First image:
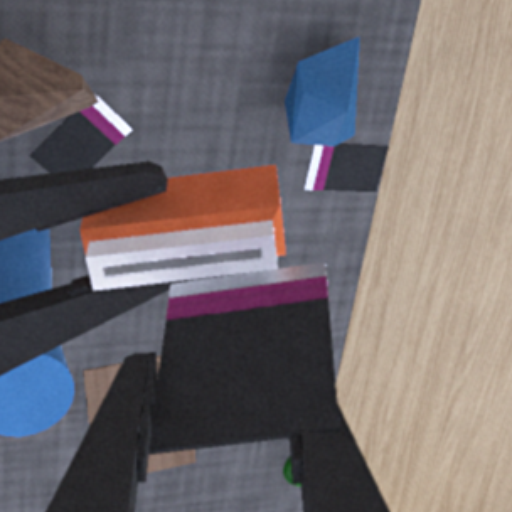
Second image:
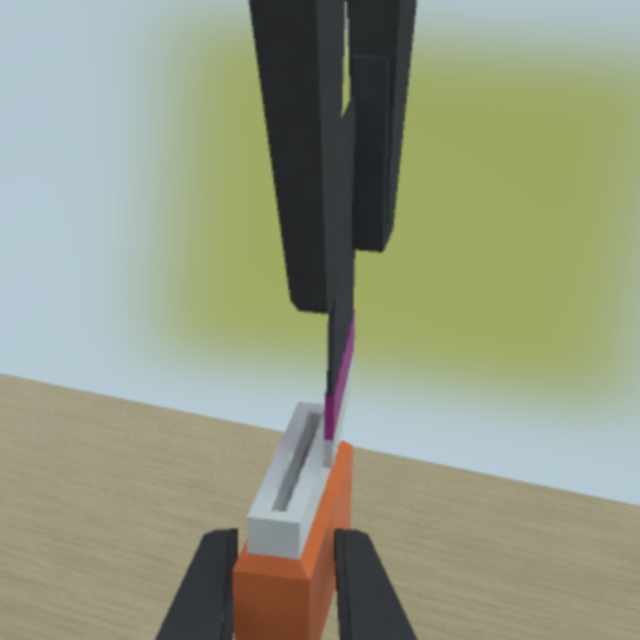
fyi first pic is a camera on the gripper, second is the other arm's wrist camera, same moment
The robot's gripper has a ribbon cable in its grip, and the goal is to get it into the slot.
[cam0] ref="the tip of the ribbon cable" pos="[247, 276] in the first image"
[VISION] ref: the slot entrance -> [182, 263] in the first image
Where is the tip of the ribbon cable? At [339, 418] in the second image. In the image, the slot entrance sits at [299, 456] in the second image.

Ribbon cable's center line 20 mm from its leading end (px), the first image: [245, 350]
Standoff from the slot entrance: 0.6 mm
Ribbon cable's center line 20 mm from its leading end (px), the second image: [342, 276]
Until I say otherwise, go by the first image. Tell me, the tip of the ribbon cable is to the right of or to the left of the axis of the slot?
Right
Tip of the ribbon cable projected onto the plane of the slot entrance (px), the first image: [247, 274]
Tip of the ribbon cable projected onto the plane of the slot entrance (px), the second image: [339, 422]
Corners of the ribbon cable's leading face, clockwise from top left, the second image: [344, 374], [353, 375], [332, 468], [323, 467]
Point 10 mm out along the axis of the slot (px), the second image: [299, 384]
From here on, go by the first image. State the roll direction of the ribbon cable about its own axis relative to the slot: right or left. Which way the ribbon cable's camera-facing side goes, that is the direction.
Left
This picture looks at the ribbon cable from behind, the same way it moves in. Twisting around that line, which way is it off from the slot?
Counterclockwise.
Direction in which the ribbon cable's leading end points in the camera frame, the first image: [0.03, -0.55, 0.83]
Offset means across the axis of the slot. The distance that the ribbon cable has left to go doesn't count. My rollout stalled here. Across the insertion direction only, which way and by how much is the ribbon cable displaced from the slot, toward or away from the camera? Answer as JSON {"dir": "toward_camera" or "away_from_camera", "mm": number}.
{"dir": "away_from_camera", "mm": 1.8}
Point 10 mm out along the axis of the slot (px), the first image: [179, 297]
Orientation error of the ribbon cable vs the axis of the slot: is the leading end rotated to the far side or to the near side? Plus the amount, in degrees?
0.5 deg to the near side
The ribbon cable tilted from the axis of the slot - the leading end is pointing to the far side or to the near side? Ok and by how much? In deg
0.5 deg to the near side
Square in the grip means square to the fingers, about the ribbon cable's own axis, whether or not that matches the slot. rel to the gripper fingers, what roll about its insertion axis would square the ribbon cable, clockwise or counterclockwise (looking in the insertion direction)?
clockwise
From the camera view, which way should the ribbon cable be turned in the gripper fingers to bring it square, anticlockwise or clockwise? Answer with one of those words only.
clockwise
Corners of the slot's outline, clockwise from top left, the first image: [102, 267], [261, 249], [262, 258], [104, 277]
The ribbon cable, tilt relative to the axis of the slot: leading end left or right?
Right
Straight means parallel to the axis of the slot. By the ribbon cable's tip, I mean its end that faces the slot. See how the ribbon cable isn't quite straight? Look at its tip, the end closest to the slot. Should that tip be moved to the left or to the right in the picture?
Left
